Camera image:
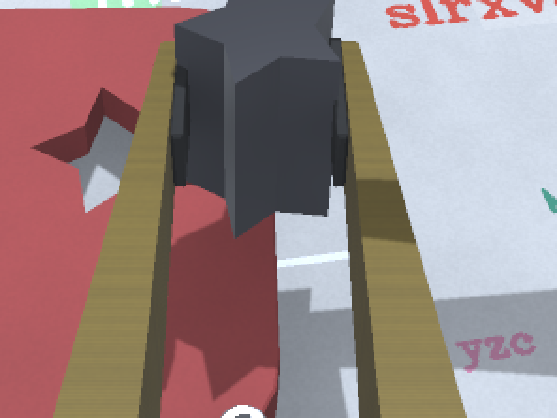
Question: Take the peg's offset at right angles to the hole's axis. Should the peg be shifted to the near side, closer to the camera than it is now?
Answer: No
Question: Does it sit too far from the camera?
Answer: No.
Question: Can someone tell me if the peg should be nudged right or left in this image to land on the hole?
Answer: It should be nudged left.
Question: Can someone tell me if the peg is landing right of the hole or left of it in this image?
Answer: It's landing right of it.
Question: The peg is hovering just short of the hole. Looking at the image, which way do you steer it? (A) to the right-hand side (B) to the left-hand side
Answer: B
